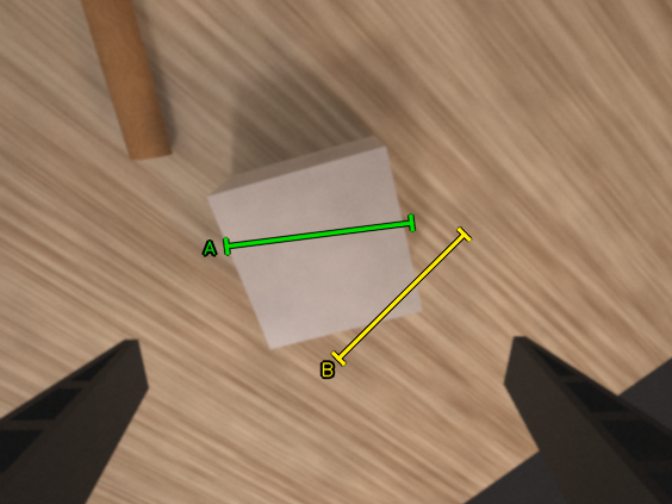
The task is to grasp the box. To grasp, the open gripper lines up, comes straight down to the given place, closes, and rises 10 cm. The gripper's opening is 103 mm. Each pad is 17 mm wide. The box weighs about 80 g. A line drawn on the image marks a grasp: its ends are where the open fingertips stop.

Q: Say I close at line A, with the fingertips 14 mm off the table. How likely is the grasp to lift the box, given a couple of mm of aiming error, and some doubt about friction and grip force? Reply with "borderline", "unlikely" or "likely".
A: likely
